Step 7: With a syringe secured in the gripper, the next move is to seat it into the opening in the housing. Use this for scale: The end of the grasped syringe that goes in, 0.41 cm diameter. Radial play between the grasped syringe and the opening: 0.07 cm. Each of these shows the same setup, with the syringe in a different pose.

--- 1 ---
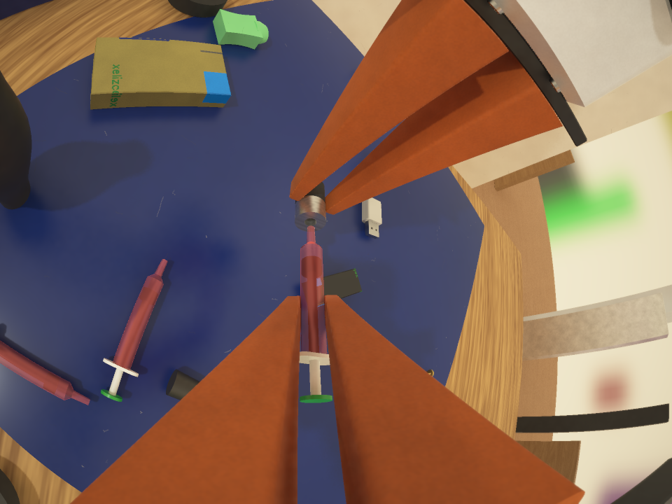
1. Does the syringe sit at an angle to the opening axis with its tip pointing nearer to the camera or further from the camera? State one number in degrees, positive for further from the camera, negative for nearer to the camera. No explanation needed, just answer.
0

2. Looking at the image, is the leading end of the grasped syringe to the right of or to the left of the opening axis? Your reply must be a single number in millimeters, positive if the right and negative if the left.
0.1

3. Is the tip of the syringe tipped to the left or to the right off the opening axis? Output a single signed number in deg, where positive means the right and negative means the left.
0

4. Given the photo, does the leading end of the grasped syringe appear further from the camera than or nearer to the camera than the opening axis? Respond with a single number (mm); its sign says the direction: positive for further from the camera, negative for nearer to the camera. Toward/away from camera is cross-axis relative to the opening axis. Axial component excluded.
-0.4

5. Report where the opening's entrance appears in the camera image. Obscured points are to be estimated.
[310, 222]

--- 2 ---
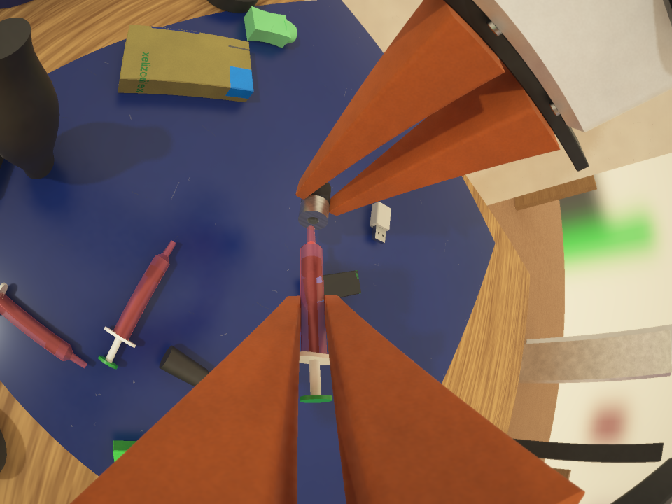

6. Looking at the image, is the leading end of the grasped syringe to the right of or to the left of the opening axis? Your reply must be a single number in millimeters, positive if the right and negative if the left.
-0.6

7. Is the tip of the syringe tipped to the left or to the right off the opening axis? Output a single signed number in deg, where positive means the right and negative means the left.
-7

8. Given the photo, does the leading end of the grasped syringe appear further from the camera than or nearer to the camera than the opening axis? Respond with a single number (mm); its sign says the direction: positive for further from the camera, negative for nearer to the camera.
-5.5

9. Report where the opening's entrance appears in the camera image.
[313, 220]

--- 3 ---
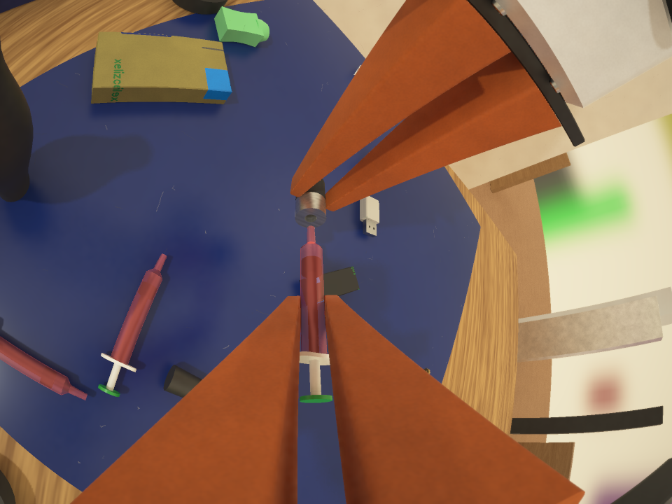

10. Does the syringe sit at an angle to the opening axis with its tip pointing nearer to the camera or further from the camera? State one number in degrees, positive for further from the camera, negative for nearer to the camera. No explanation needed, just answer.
0

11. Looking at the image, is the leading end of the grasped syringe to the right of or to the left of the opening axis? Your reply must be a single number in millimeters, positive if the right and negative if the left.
0.0

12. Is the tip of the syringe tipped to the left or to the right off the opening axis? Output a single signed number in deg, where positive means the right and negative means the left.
0

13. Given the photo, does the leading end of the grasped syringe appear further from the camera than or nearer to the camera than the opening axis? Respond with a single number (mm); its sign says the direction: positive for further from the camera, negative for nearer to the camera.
0.0

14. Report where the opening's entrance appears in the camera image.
[310, 218]

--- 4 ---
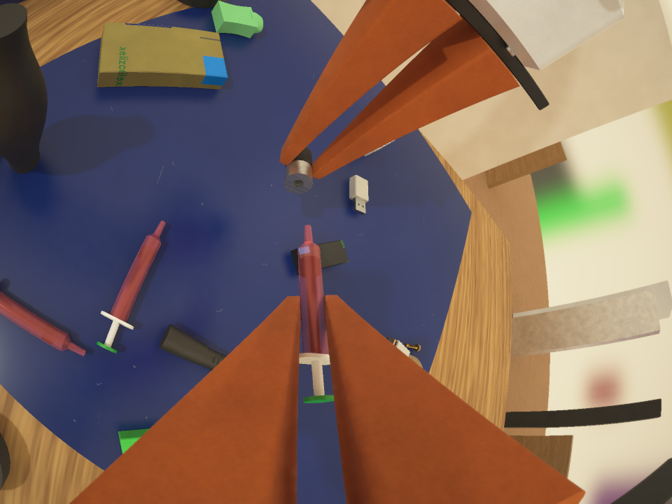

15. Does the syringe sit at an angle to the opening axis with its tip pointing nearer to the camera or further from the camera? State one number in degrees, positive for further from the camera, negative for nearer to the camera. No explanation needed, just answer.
-1

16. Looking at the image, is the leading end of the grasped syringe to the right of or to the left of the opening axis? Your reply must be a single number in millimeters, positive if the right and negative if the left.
4.4

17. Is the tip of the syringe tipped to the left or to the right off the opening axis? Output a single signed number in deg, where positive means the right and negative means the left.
-2

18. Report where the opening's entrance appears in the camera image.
[298, 183]

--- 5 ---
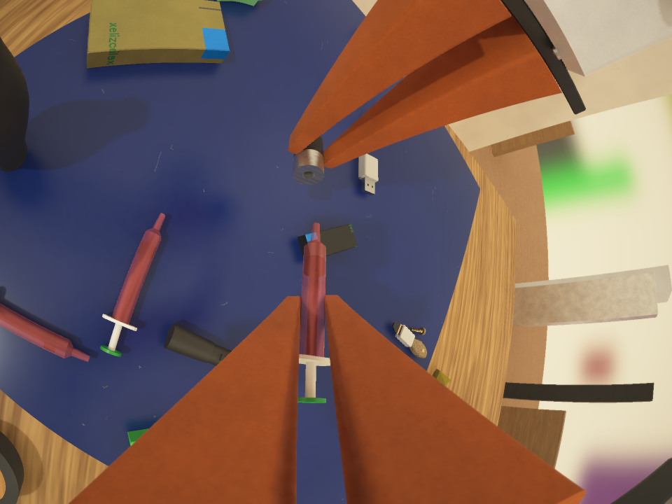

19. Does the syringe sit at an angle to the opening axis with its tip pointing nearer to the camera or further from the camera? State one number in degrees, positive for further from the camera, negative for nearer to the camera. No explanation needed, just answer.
3

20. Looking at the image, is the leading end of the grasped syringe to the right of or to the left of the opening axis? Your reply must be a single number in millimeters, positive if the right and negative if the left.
3.2

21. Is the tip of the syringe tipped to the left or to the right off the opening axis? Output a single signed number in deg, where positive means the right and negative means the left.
3

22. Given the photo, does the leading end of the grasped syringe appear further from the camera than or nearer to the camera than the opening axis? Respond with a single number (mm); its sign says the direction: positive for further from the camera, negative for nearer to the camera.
7.0

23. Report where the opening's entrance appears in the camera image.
[308, 175]

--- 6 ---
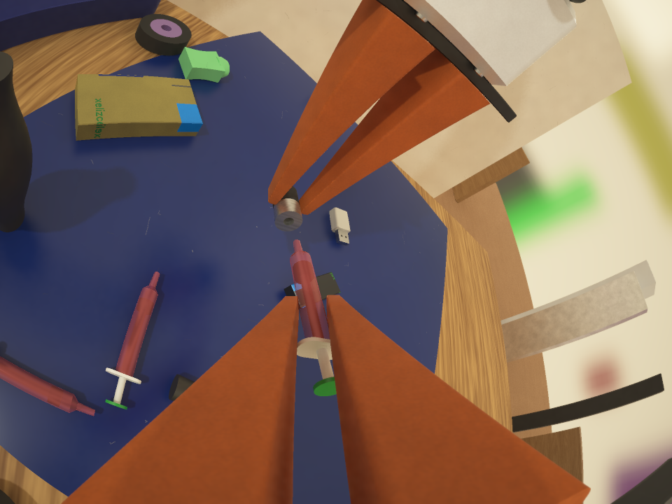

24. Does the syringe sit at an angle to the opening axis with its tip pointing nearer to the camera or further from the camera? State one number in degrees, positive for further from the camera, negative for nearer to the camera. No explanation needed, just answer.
9

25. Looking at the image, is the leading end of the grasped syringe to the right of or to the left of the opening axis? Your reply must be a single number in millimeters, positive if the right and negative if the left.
2.1

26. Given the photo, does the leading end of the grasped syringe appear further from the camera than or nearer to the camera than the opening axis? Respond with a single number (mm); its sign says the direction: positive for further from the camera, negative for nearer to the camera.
-2.7

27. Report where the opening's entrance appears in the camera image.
[288, 221]
